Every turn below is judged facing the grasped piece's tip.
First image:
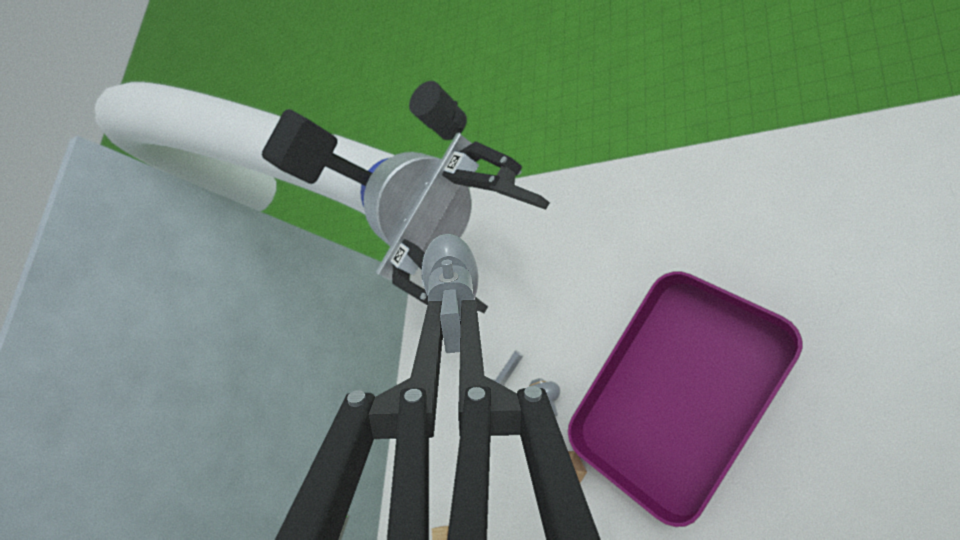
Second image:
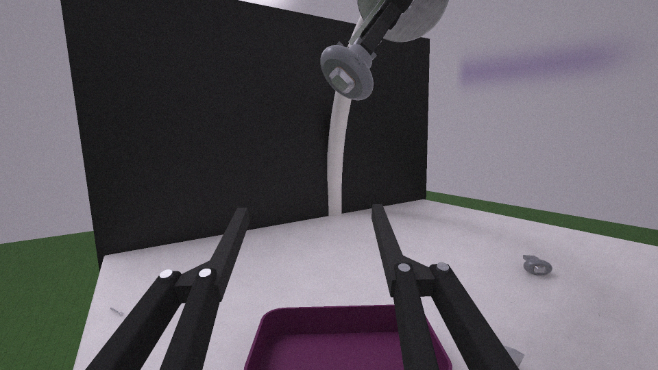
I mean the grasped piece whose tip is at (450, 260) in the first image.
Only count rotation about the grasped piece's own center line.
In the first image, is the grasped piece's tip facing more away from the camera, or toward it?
Away

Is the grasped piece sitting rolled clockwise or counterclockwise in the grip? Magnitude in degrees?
3° clockwise
